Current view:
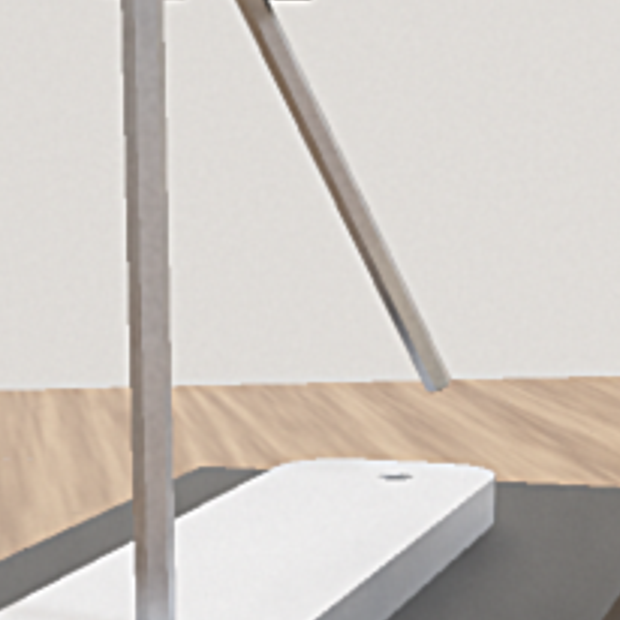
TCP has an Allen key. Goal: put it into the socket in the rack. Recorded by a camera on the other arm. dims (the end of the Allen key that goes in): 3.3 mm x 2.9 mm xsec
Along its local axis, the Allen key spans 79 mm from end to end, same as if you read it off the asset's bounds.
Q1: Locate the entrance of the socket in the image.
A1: (395, 476)
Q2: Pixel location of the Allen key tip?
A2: (439, 386)
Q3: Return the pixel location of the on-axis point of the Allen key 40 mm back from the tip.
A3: (289, 76)
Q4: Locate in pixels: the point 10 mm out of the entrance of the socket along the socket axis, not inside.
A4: (395, 391)
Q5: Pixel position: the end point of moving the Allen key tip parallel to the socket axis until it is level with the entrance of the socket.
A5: (439, 475)
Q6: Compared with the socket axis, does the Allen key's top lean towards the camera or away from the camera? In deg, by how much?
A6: Towards, 17°
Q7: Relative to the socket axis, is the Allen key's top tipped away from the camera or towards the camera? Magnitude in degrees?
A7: Towards, 17°
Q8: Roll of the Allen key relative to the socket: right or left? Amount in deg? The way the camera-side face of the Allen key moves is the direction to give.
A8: Can't tell exactly from this view: probably between 41° left and 9° right. I'd look again from closer, or from another side.
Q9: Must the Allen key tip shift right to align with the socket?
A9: No
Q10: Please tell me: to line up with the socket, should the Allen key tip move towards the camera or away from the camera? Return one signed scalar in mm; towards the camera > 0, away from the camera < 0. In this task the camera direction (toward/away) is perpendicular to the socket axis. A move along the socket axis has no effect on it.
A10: 0.6
